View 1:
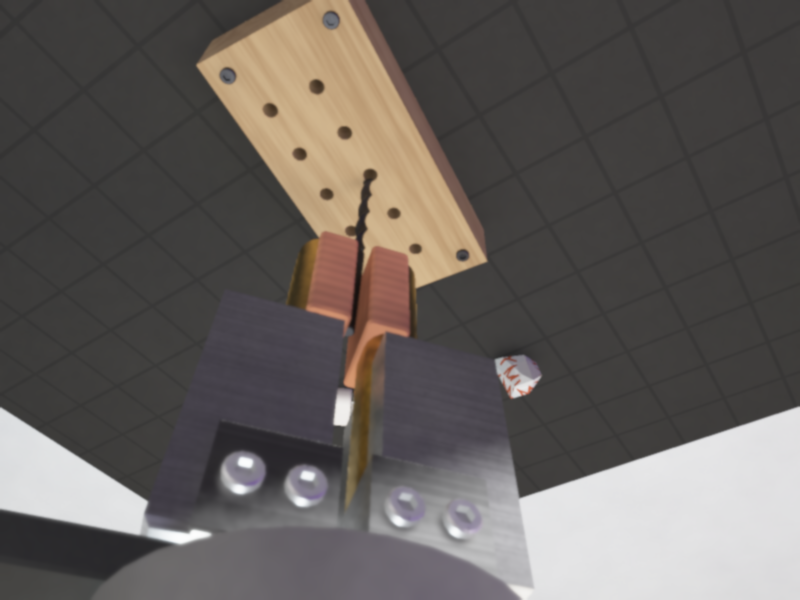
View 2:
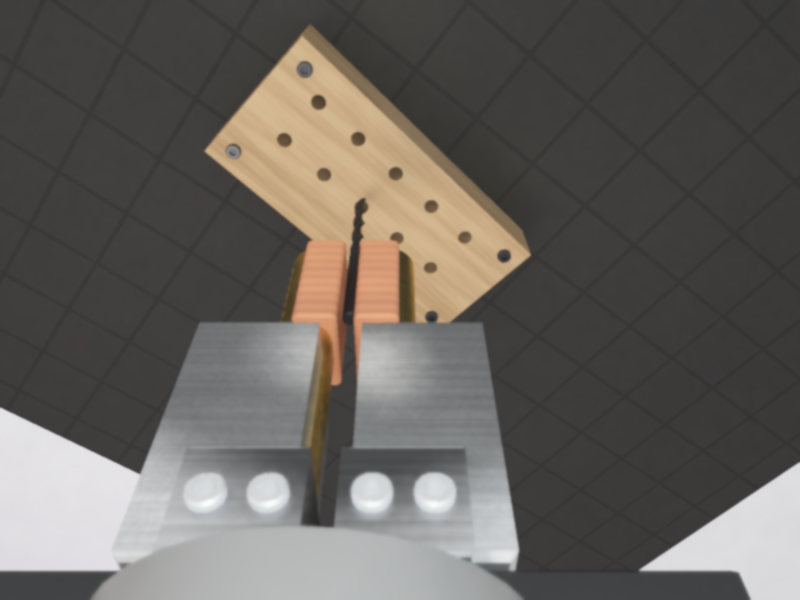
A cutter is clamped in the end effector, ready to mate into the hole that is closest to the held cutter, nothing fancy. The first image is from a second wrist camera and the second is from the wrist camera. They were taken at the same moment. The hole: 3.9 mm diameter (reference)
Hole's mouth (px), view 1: (370, 175)
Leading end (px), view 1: (368, 181)
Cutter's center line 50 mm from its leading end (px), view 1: (351, 301)
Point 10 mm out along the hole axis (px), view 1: (368, 194)
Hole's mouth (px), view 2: (361, 207)
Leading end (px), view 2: (361, 201)
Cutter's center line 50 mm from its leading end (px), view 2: (352, 295)
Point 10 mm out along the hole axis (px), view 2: (359, 222)
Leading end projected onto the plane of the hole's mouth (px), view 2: (361, 201)
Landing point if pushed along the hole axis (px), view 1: (368, 180)

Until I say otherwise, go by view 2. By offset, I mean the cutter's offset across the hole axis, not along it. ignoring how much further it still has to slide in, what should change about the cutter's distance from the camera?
make it farther
